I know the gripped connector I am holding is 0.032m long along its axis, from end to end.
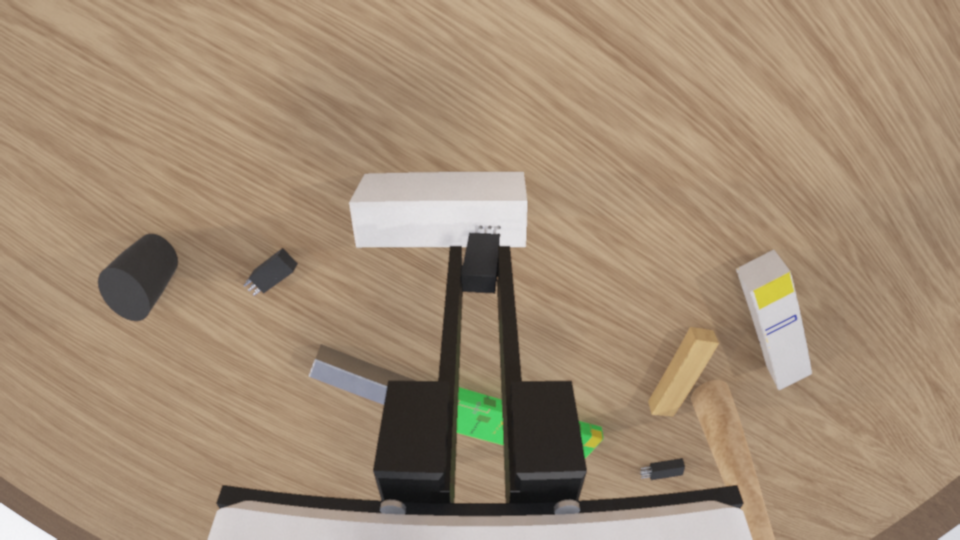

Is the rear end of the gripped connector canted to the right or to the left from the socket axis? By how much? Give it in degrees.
3.6° left

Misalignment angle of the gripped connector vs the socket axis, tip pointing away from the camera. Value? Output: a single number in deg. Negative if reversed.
-5.0

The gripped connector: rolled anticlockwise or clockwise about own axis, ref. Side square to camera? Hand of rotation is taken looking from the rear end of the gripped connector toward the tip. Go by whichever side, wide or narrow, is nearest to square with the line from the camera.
Anticlockwise

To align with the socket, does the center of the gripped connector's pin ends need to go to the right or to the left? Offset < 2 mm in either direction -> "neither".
neither

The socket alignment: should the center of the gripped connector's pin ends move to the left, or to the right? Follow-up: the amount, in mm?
1.4 mm right

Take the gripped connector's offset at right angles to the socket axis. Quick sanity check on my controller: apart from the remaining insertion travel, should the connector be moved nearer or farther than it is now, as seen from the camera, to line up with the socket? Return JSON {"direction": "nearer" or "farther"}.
{"direction": "farther"}

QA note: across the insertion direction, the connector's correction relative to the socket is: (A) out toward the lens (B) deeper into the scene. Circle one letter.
B
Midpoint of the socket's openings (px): (489, 231)
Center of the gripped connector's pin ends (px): (486, 230)
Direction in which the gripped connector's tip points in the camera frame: [0.09, -0.63, 0.77]
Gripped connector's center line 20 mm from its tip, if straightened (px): (485, 259)
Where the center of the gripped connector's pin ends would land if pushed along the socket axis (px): (486, 224)
